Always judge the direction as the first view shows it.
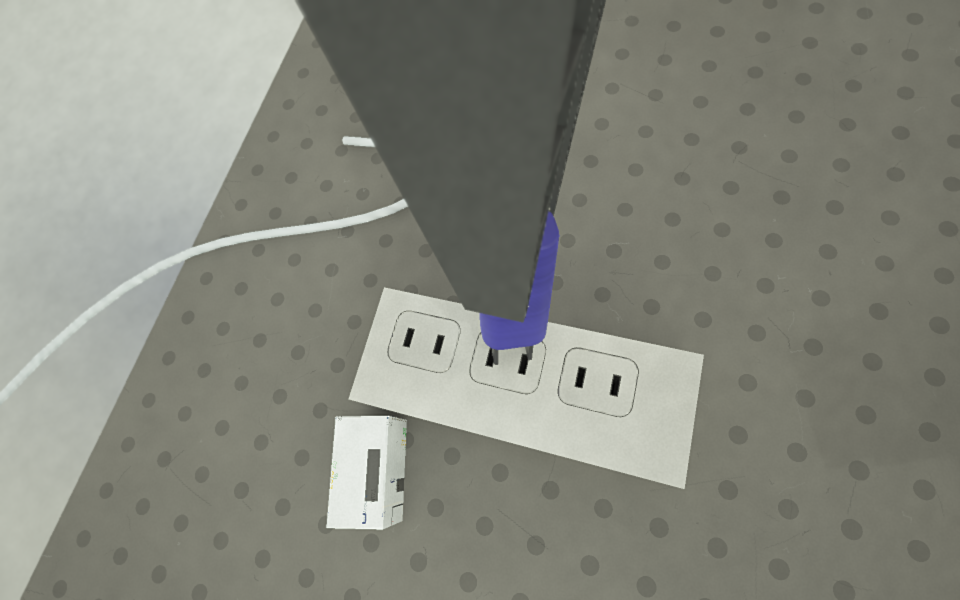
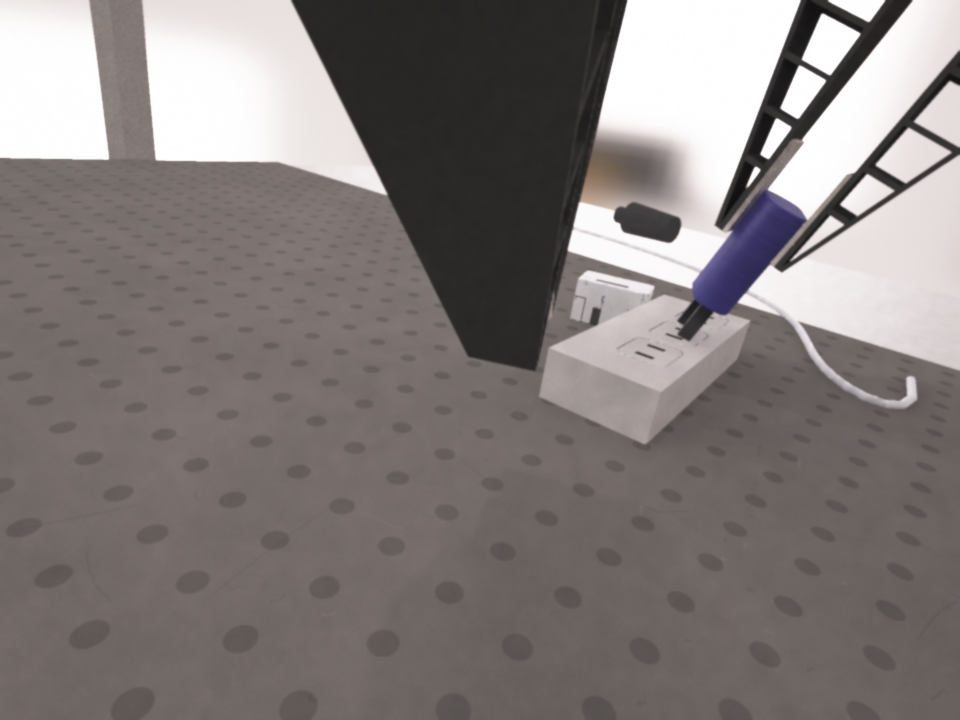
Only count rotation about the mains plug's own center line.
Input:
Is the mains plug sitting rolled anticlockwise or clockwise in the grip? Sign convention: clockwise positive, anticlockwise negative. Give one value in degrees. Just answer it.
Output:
-24.7
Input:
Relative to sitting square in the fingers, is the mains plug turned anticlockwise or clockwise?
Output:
anticlockwise
